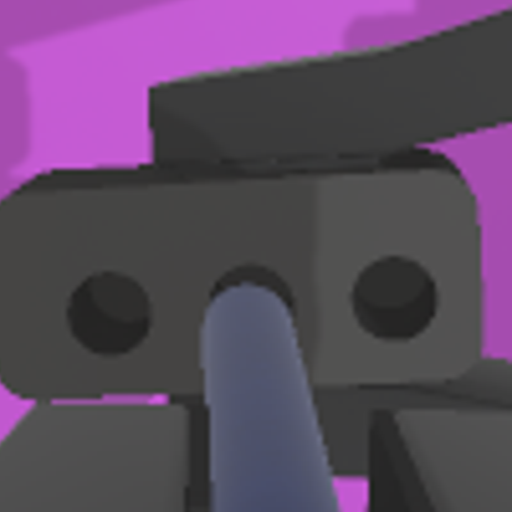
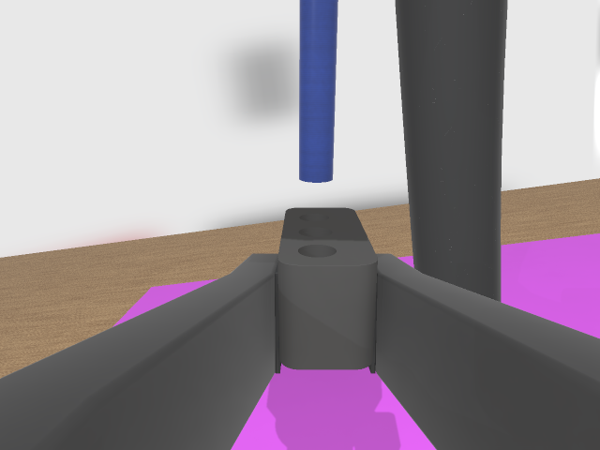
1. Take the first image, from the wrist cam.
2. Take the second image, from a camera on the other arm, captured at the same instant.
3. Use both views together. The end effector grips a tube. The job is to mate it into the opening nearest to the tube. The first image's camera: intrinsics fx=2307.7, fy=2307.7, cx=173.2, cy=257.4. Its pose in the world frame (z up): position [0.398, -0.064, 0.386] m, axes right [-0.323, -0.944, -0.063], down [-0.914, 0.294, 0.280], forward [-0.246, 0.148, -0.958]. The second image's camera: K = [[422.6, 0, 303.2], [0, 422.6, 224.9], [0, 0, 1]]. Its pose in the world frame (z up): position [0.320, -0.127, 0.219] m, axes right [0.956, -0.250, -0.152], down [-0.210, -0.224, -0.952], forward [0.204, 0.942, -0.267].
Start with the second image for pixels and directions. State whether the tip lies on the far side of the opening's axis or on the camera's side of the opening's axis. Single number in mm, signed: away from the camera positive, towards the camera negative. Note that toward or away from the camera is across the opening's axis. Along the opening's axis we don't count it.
-0.1
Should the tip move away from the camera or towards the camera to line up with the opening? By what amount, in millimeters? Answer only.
0.1 mm away
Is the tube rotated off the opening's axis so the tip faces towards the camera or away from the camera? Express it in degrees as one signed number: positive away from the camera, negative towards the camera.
3
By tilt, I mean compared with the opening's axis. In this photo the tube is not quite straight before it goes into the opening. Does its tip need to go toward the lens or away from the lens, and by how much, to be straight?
Toward the lens, 3°
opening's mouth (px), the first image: (251, 306)
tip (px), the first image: (247, 328)
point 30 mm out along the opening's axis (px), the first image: (238, 367)
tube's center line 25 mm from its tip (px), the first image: (254, 381)
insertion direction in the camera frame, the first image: [0.07, -0.13, 0.99]
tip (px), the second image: (315, 178)
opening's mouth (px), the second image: (315, 232)
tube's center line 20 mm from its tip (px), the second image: (317, 80)
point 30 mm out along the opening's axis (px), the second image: (316, 91)
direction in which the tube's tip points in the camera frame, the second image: [-0.01, 0.94, 0.33]
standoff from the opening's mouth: 12.1 mm
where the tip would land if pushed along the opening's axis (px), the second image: (315, 232)
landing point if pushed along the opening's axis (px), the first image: (252, 306)
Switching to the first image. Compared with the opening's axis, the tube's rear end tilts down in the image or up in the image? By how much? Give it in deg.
1 degree up
